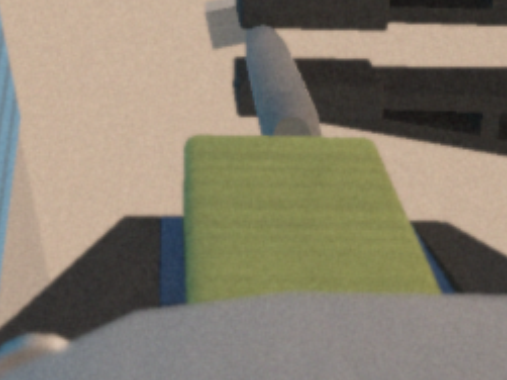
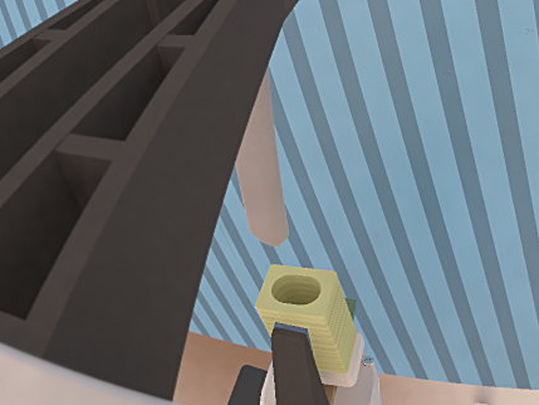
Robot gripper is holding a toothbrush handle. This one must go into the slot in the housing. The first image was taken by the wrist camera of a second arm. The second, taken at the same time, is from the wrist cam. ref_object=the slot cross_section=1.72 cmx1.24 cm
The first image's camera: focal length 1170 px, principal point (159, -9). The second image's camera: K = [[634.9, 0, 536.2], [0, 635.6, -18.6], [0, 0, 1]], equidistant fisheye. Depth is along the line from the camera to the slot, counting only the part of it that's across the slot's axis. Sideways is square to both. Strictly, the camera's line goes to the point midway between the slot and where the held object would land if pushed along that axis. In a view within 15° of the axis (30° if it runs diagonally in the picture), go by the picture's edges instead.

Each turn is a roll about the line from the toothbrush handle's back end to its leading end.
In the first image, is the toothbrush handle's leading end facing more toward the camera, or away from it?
Toward
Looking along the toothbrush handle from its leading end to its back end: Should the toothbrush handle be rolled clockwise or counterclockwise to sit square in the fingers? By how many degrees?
Clockwise, 14 degrees
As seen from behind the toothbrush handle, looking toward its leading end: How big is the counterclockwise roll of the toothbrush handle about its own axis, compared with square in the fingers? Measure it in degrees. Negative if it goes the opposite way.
-14
